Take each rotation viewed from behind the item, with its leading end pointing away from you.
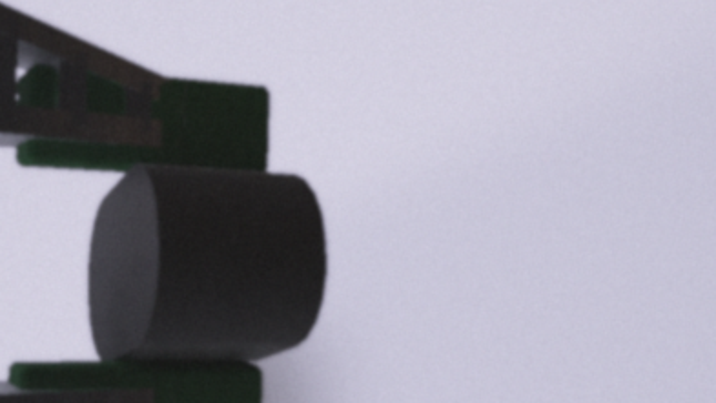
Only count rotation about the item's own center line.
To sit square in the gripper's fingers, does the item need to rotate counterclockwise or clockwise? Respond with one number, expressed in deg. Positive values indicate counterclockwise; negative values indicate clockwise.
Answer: -13

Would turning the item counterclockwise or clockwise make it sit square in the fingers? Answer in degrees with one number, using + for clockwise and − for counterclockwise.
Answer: 13
